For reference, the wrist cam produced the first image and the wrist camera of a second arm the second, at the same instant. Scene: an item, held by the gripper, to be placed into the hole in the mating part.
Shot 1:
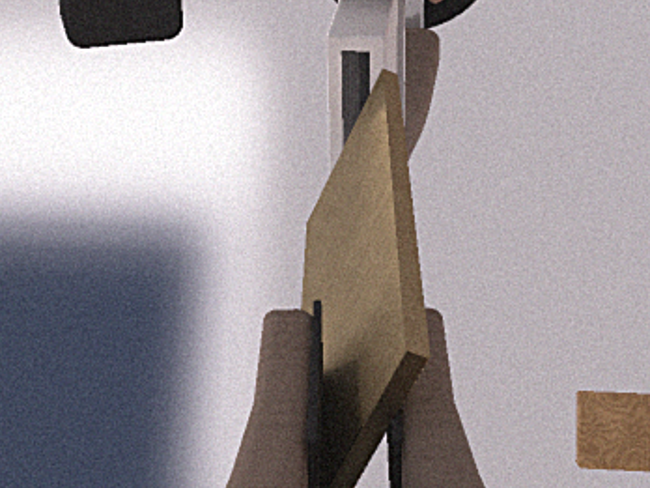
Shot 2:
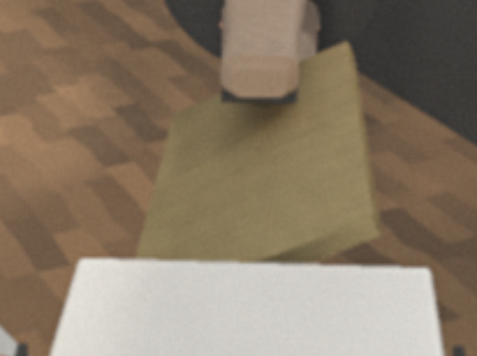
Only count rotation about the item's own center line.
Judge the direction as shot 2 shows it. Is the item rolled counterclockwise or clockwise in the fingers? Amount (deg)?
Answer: 24° counterclockwise
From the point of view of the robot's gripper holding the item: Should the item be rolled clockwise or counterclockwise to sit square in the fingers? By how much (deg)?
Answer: 24° counterclockwise
